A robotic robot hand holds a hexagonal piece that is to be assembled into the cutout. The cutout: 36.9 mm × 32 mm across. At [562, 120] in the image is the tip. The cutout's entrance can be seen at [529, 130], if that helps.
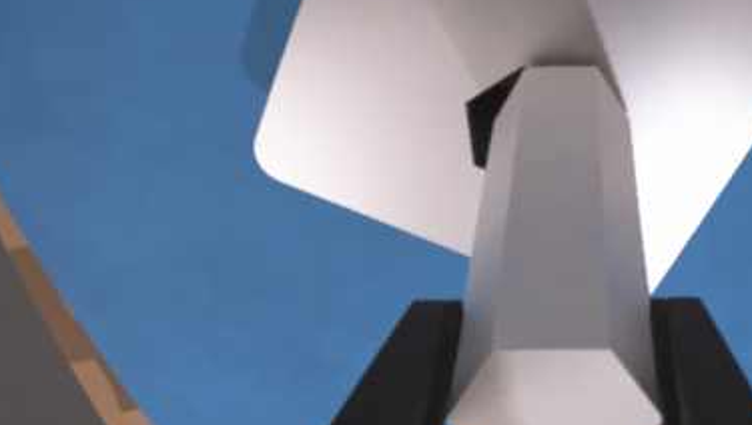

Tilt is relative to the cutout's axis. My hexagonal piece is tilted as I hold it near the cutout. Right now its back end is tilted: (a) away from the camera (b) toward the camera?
a
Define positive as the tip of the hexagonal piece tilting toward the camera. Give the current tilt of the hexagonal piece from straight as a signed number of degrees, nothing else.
2.2
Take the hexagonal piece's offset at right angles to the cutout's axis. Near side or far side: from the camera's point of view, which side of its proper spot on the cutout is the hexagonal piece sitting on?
Near side
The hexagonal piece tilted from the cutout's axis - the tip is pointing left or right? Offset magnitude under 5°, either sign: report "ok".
ok
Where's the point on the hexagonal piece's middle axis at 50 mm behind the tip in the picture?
[558, 226]
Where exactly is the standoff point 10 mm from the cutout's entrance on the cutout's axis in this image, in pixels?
[527, 147]
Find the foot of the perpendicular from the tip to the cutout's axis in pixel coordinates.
[528, 134]
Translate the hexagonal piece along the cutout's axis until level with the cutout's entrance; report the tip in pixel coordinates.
[562, 116]
